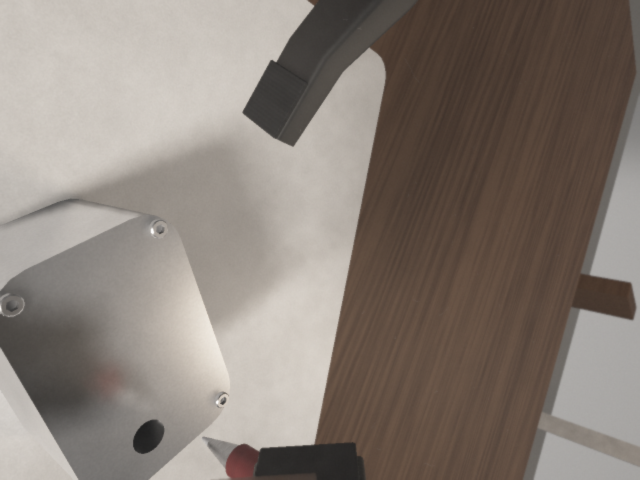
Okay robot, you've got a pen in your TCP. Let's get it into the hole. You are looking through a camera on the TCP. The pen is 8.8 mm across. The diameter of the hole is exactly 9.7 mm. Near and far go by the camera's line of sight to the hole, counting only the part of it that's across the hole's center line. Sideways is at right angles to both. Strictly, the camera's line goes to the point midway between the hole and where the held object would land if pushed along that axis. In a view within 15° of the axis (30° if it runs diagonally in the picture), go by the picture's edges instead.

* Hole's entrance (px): (149,436)
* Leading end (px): (202,438)
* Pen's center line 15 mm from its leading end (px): (237,460)
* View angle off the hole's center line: 42°
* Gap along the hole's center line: 12 mm
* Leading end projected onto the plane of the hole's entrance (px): (177,421)
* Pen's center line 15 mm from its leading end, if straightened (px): (237,461)

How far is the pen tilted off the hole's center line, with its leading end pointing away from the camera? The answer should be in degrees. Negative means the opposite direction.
1

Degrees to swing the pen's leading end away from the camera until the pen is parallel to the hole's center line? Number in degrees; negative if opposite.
-1

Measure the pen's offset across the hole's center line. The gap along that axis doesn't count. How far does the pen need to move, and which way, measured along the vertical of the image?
8 mm toward the bottom

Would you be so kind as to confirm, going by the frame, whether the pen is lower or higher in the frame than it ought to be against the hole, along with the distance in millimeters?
Higher, 8 mm

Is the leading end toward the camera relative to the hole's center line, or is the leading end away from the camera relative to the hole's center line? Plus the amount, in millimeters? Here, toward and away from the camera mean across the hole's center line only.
Away, 5 mm

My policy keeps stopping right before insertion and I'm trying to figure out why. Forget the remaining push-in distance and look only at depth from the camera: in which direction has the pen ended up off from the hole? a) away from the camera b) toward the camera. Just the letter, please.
a

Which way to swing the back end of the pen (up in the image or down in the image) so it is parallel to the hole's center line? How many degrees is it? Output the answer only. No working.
Down, 1°
